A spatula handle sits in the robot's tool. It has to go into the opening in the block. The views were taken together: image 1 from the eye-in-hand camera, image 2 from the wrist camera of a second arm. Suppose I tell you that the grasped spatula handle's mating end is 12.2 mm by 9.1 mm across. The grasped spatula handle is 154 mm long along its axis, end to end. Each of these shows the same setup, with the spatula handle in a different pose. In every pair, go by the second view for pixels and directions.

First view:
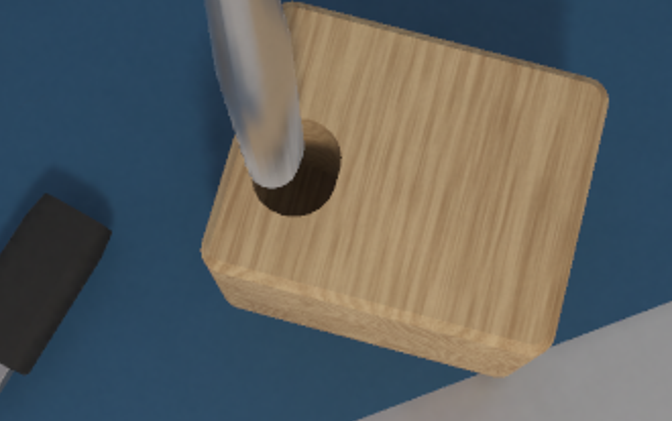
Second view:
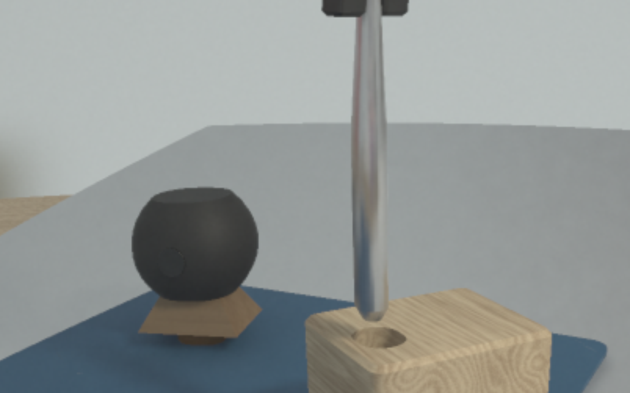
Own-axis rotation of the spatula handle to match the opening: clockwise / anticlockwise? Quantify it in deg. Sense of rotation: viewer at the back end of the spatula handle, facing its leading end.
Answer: 4° anticlockwise
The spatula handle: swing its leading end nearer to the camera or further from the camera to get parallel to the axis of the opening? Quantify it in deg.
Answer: 0°
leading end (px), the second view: (371, 317)

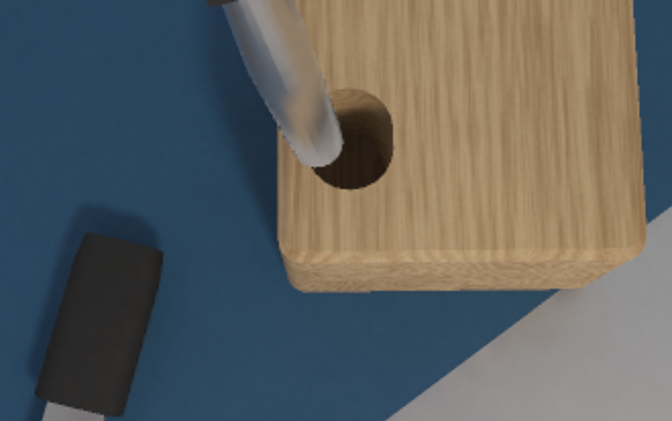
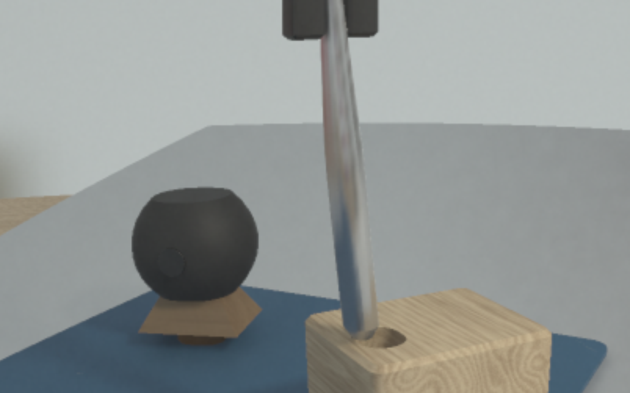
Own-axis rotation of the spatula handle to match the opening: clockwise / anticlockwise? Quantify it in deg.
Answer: 13° clockwise
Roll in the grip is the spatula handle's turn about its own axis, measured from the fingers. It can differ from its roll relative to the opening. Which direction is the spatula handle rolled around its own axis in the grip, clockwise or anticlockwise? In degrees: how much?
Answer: 13° anticlockwise
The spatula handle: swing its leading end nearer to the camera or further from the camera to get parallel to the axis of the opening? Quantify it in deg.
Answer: 3° nearer
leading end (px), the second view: (362, 336)

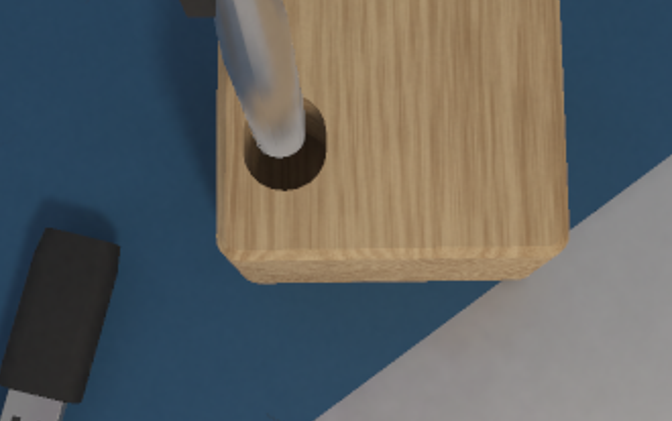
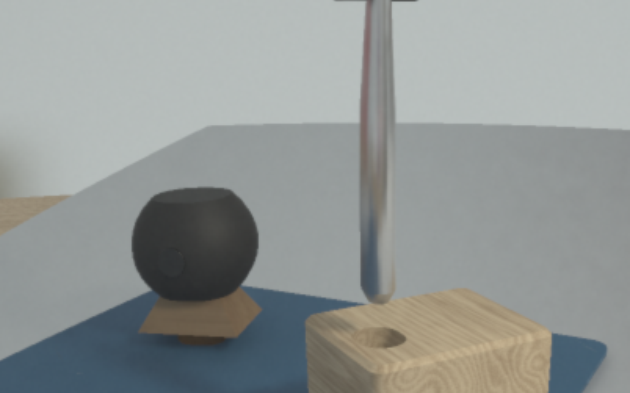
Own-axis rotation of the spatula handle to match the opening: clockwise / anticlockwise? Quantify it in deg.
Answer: 0°
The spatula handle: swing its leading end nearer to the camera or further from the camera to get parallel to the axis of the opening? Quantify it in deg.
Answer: 0°
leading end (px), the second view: (378, 300)

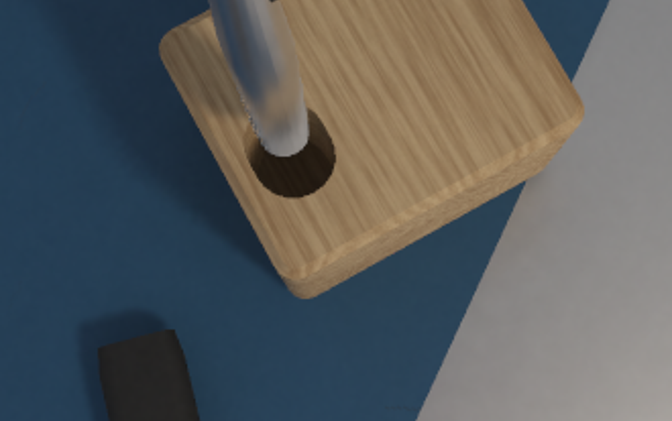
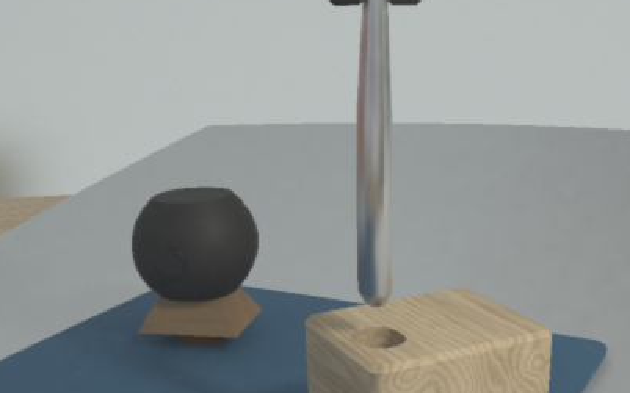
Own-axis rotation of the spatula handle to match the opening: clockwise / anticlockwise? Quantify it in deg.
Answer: 0°
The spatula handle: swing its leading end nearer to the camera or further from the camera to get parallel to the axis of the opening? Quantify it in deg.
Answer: 0°
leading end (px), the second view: (375, 303)

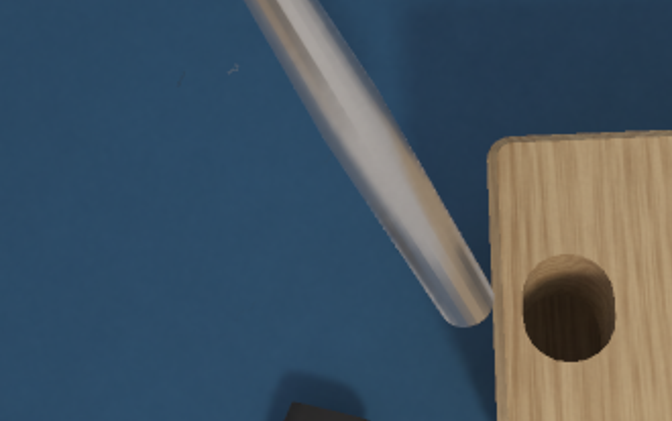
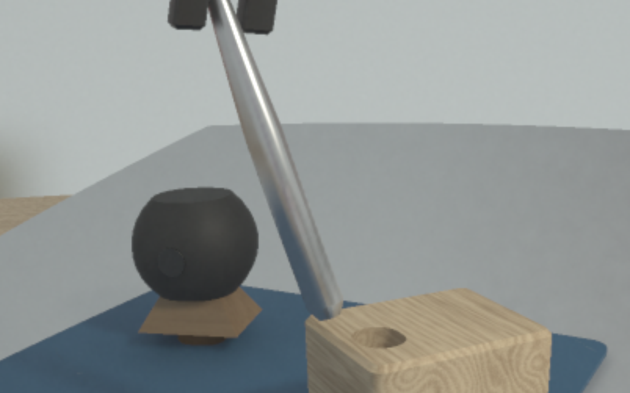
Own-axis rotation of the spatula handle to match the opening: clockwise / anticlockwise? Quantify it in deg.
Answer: 25° clockwise
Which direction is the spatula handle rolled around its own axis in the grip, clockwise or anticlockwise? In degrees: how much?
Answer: 21° anticlockwise
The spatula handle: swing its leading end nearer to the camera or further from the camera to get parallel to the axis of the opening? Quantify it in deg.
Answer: 8° further
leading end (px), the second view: (329, 317)
